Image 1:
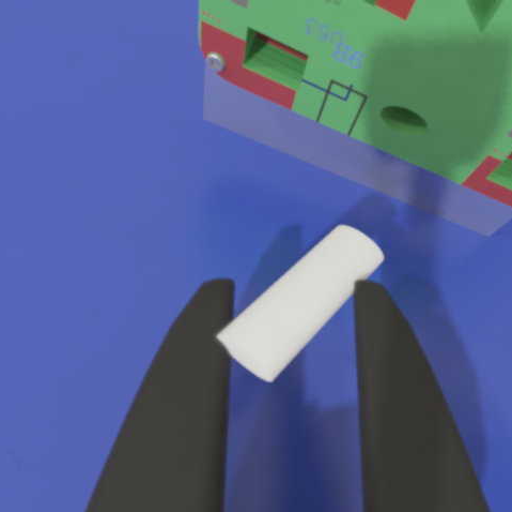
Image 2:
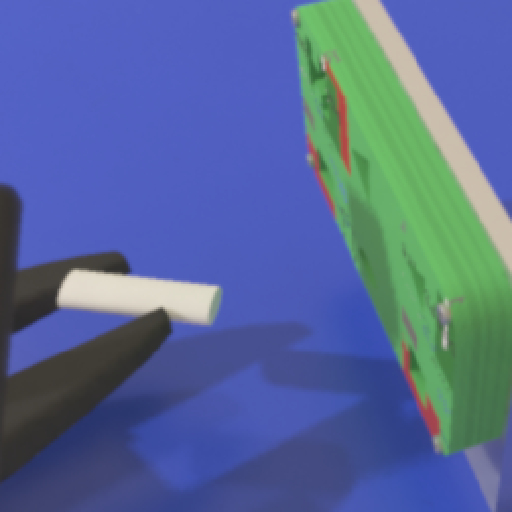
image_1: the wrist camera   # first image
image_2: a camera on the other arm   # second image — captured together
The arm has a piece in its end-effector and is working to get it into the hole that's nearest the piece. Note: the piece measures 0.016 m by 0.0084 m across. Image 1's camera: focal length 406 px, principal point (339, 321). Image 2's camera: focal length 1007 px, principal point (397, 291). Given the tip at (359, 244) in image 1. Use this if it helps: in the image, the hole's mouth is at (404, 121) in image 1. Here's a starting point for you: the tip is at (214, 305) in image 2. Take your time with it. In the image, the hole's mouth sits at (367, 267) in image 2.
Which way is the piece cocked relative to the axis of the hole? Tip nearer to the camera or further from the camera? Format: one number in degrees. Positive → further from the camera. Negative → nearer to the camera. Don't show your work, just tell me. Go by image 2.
-17

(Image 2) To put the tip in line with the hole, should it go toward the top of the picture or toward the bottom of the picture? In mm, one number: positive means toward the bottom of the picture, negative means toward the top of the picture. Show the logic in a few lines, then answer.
Tip at (214, 305), hole at (367, 267)
Gap along the axis ≈ 47.3 mm
Pushed straight in, it lands at (362, 264)
Its miss has a component of 4.6 px toward the top of the picture
Scale that way ≈ 3.24 px/mm
Offset = 4.6 / 3.24 = 1.4 mm
So: 1.4

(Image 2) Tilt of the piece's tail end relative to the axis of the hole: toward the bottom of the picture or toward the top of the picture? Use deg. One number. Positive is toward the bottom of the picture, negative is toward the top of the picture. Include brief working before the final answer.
Tip at (214, 305)
30 mm back along its center line: (117, 294)
If it were straight, that would be at (115, 333)
The difference has a component of 37.6 px toward the top of the picture
At about 3.34 px/mm, that's 37.6 / 3.34 = 11.3 mm
Its tail end leans asin(11.3 / 30) = 22° that way, so its tip points toward the bottom of the picture
So: -22

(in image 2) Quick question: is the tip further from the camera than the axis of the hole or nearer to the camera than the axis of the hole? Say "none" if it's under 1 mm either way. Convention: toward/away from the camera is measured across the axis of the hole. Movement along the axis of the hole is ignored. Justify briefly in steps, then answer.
Image 2: tip at (214, 305), hole at (367, 267)
Image 1: tip at (359, 244), hole at (404, 121)
Let g be the gap along the axis, d the offset away from image 2's camera, and s the offset downward in image 2
s ≈ -1.4 mm
In image 2 it looks 47.7 mm out along the axis: 0.98 g + 0.19 d = 47.7
In image 1 it looks -6.5 mm across the axis (right is positive): -0.85 d + 0.52 s = -6.5
Solving: g = 47.4 mm, d = 6.8 mm
So: Further

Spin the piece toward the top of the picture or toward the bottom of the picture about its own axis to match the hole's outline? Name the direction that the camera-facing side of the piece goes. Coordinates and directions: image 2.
Down

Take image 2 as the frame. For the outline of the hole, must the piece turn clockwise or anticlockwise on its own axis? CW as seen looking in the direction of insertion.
Clockwise
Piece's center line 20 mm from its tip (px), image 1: (315, 288)
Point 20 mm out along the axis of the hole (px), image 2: (305, 285)
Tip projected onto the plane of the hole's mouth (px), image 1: (383, 124)
